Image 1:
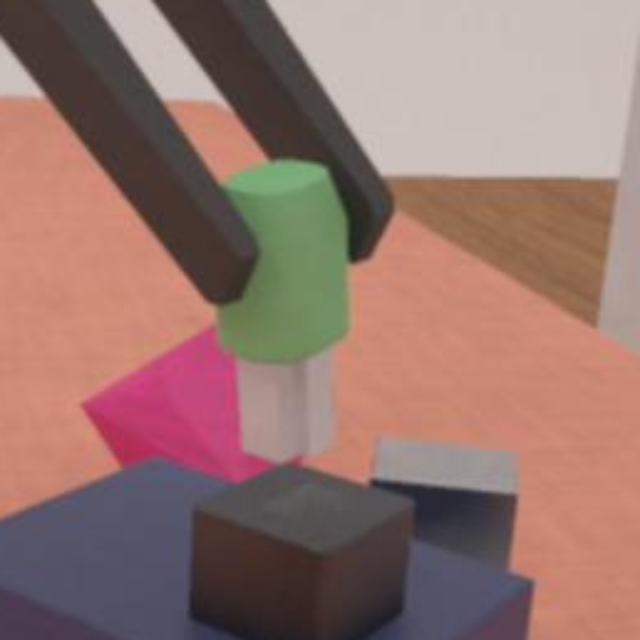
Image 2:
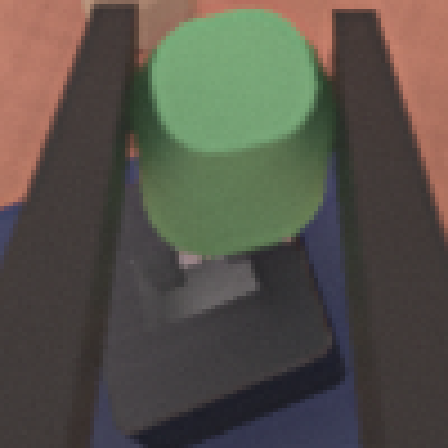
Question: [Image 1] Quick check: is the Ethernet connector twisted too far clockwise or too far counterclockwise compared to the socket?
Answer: clockwise

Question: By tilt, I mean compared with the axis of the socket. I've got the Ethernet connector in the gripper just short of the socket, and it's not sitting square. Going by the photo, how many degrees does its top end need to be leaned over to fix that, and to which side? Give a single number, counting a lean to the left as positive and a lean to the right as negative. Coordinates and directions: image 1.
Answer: -6.4°

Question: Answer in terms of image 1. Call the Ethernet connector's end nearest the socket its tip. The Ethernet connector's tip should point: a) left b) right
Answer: a

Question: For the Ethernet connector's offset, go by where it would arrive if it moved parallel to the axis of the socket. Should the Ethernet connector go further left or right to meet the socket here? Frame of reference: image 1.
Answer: right

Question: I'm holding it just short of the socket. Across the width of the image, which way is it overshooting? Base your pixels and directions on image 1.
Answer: To the left.

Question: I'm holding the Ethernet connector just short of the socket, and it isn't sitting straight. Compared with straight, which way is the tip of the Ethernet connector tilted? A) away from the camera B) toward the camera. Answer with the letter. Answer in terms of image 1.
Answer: A

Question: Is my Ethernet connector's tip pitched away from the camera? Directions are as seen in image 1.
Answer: Yes.

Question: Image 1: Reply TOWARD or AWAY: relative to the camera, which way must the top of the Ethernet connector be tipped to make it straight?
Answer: AWAY

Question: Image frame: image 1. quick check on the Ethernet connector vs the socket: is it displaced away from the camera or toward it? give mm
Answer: toward the camera, 5.6 mm
